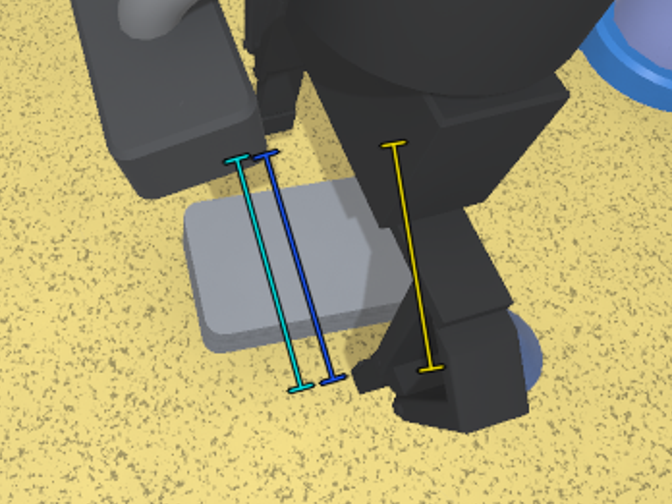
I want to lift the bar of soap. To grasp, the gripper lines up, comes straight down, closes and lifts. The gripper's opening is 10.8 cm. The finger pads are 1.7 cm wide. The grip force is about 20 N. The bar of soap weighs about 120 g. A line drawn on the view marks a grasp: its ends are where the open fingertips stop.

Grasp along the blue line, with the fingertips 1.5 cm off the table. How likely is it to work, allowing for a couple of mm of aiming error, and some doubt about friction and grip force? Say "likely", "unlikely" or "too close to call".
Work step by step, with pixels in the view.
Open fingertips: (265, 154) and (333, 379)
Way in: clear.
The fingers overlap it by 1.3 cm from their tips.
Width at the pads: 5.9 cm
Once gripped, the pads press on it head-on.
Weight: about 120 g
Center of mass: (295, 261), 0.1 cm horizontally from the middle of where it's gripped
The pads can hold that.
Answer: likely
